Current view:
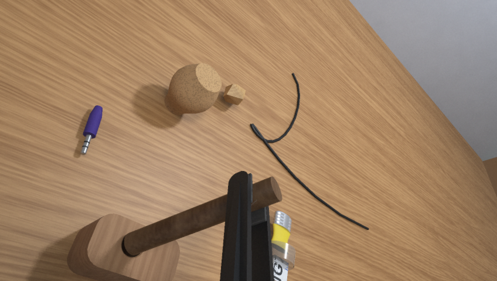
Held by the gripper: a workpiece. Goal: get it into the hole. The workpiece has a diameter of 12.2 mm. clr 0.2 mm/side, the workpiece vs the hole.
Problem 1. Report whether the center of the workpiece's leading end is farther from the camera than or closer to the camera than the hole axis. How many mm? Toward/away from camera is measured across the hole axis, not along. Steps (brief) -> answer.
Tip at [132, 243], hole at [133, 244]
Gap along the axis ≈ 2.4 mm
Pushed straight in, it lands at [130, 244]
Its miss has a component of 2.7 px closer to the camera
Scale that way ≈ 1.76 px/mm
Offset = 2.7 / 1.76 = 1.5 mm
Final answer: Closer, 1.5 mm
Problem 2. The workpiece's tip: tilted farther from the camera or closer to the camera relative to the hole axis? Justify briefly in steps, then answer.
If it were straight, the workpiece would be seen about 28° from end-on
It's seen about 50° from end-on
Its back end leans 50 - 28 = 22° farther from the camera, so its tip points closer to the camera
Final answer: Closer
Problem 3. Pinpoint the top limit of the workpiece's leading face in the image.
[129, 232]
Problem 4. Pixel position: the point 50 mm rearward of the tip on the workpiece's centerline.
[210, 213]
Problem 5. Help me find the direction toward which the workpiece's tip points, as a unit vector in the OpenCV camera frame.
[-0.88, 0.39, 0.28]
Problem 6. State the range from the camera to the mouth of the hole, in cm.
20.2 cm
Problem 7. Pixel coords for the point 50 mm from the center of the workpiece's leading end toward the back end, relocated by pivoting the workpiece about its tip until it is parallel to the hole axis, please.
[185, 223]
